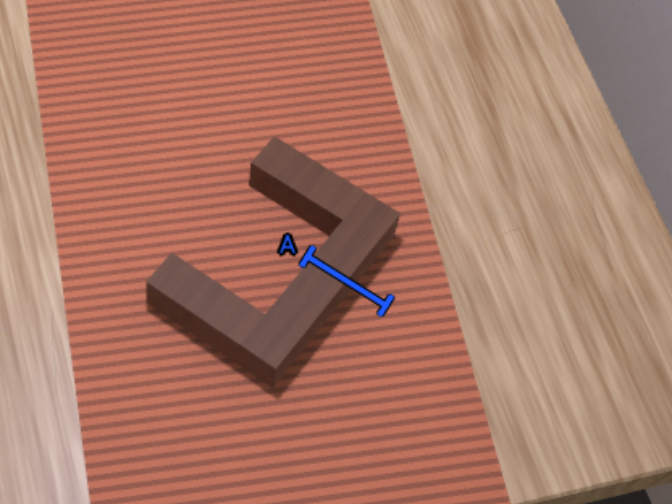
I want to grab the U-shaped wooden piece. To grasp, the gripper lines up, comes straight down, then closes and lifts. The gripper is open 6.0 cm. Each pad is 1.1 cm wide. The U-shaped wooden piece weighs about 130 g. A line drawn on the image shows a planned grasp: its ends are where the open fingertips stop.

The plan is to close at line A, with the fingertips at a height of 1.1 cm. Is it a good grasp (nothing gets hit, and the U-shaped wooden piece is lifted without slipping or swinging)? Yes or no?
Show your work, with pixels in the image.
Open fingertips: [307, 256] and [385, 305]
Way in: clear.
The fingers overlap it by 1.7 cm from their tips.
Width at the pads: 2.6 cm
Once gripped, the pads press on it head-on.
Weight: about 130 g
Center of mass: [287, 266], 3.0 cm horizontally from the middle of where it's gripped
The pads can hold that.
Answer: Yes
